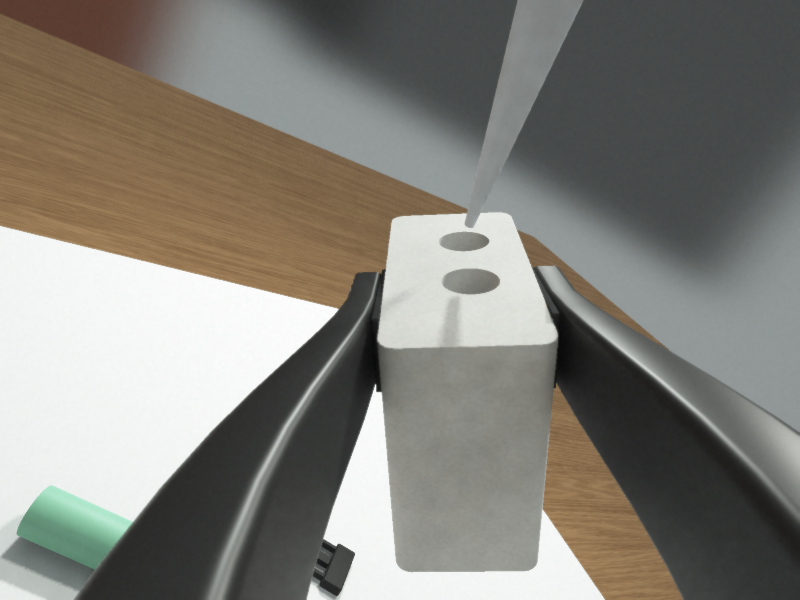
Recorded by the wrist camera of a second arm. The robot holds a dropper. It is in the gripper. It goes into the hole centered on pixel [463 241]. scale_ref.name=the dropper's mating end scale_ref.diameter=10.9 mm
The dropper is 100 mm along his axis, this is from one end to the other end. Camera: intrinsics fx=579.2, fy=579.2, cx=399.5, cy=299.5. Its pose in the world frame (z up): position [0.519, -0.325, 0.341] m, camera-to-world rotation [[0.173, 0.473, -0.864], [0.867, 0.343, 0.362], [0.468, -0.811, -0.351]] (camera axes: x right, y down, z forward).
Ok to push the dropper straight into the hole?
No. Tilt the dropper's back end 16.2° to the left and 13.4° away from the viewer, pivoting on its tip. Move the dropper 1 mm to the left and 9 mm away from the viewer. Then slide it straight in.
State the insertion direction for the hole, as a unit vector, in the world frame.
[0.02, 0.52, -0.86]
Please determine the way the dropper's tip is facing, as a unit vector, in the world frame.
[-0.27, 0.31, -0.91]
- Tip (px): (469, 225)
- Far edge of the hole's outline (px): (463, 231)
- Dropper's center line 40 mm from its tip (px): (536, 34)
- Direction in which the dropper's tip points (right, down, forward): [-0.21, 0.71, 0.67]
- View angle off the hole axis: 67.4°
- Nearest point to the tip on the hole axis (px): (463, 210)
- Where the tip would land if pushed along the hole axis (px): (469, 257)
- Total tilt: 20.9°
